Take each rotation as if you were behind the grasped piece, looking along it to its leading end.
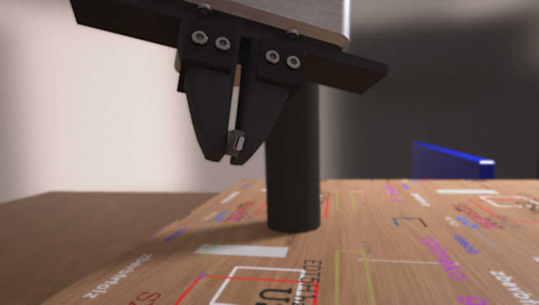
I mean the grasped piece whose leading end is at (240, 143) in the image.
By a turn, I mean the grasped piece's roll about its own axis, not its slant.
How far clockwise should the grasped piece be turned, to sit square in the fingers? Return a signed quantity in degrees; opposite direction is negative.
+6
